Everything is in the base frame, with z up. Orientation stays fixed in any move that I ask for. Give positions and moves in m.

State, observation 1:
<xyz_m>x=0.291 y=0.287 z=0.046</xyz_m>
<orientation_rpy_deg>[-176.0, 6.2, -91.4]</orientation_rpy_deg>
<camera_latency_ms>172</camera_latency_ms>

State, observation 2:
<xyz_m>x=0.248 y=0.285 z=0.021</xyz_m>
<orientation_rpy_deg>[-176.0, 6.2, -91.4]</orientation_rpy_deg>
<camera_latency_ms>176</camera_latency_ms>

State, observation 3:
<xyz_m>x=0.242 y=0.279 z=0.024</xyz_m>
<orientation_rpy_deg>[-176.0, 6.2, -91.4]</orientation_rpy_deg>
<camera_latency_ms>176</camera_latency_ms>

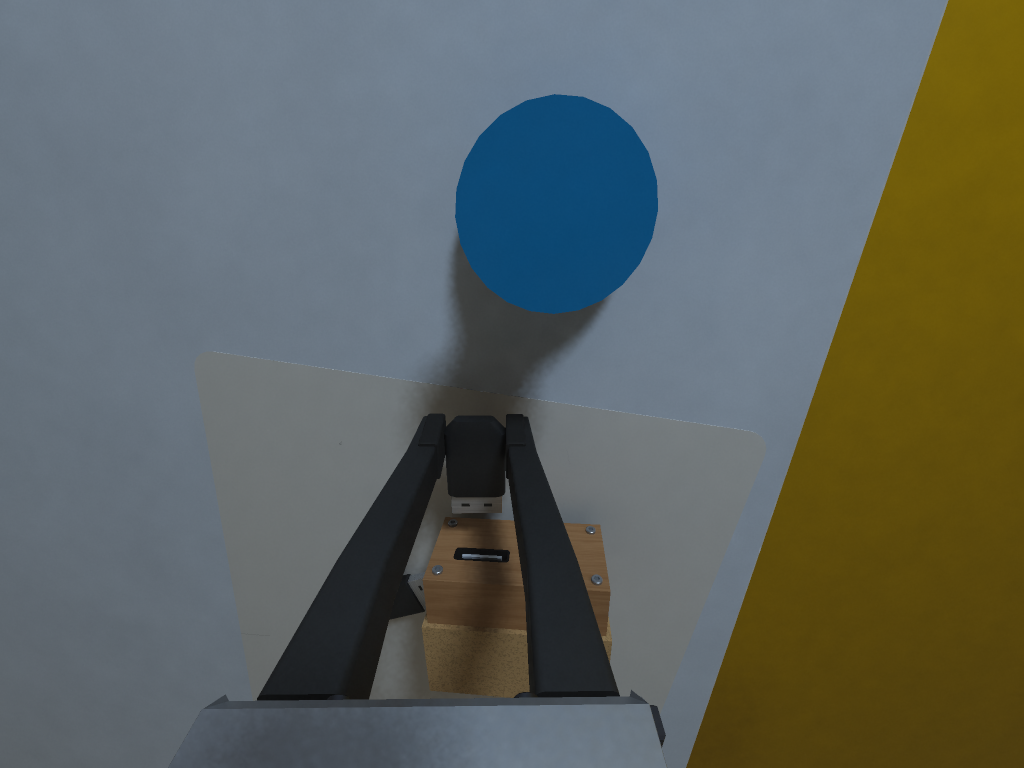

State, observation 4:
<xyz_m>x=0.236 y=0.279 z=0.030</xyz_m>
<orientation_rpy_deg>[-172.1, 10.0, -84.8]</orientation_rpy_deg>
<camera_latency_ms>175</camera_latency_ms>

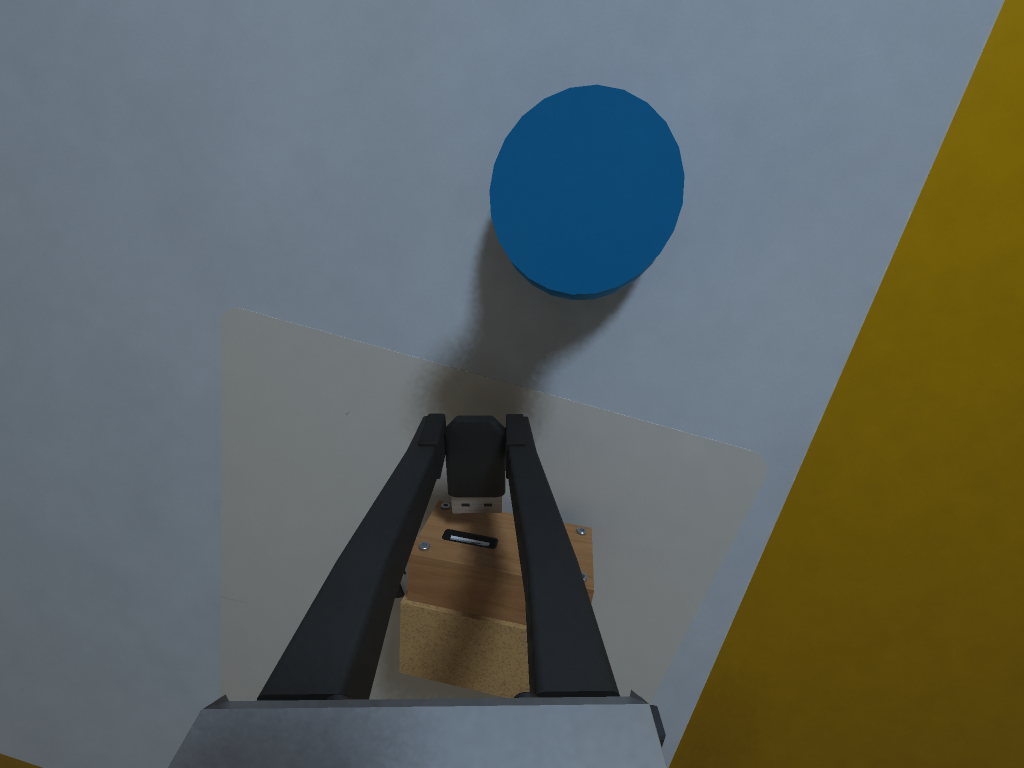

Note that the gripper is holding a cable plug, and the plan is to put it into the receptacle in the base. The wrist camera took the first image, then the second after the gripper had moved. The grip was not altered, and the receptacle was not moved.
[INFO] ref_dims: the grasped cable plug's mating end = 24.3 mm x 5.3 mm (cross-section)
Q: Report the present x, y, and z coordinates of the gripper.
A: x=0.236 y=0.279 z=0.030
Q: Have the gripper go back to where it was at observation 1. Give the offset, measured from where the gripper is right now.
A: x=0.055 y=0.008 z=0.016
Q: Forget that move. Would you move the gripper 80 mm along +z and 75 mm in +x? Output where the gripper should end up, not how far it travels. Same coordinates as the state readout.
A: x=0.311 y=0.279 z=0.110
